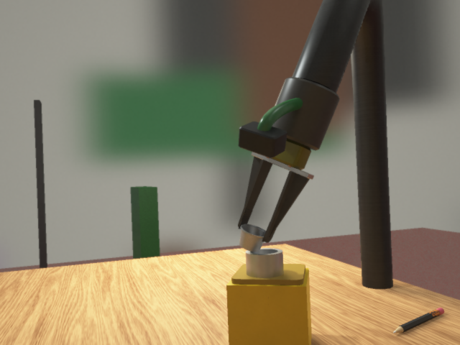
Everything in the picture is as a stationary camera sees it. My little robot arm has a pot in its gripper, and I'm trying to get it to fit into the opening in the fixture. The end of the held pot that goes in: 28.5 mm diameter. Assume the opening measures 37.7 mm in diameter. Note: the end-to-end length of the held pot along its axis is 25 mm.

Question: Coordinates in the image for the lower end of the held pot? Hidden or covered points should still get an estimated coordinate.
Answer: [249, 246]
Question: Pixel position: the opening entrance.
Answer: [264, 251]
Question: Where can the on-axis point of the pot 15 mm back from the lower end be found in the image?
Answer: [252, 236]
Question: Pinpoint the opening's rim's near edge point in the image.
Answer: [264, 254]
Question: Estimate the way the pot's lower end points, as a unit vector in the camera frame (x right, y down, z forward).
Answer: [-0.28, 0.94, 0.21]
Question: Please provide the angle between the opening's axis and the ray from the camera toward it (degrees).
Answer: 79.5
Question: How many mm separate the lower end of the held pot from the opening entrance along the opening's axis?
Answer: 6.8 mm
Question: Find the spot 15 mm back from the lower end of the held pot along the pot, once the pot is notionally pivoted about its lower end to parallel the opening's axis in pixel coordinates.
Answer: [248, 235]
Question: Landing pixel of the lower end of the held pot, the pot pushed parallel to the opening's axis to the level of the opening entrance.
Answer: [249, 251]
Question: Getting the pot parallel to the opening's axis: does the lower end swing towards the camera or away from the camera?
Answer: towards
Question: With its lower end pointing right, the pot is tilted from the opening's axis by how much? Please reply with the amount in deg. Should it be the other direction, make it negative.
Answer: -19.4
